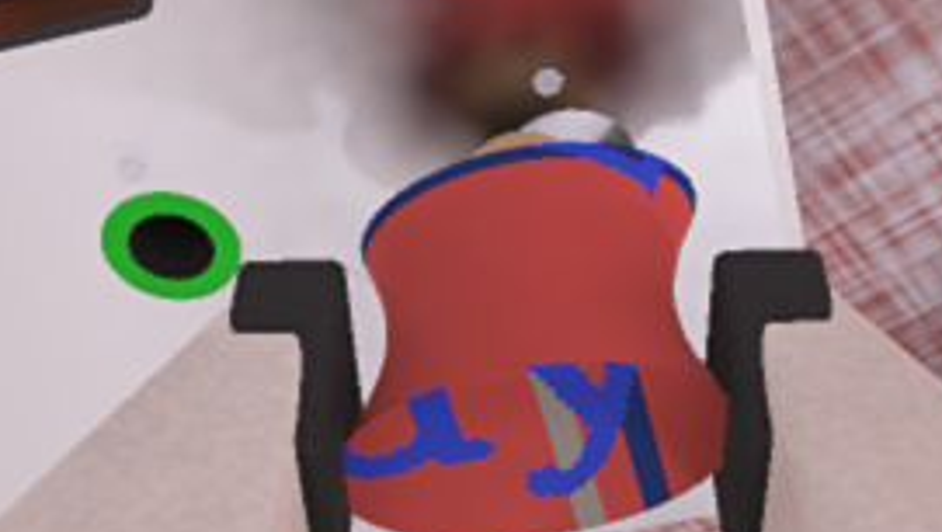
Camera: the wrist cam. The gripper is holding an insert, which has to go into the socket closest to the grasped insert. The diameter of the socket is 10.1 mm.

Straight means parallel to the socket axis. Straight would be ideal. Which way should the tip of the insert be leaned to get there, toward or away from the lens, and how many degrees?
Toward the lens, 2°

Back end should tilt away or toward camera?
away

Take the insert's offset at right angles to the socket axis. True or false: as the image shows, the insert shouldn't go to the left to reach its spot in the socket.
True

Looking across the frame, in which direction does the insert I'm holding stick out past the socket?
To the left.

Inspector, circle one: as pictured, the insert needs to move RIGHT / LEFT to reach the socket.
Right

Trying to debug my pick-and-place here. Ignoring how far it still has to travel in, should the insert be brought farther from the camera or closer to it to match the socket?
Farther

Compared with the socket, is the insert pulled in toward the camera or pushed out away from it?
Pulled in
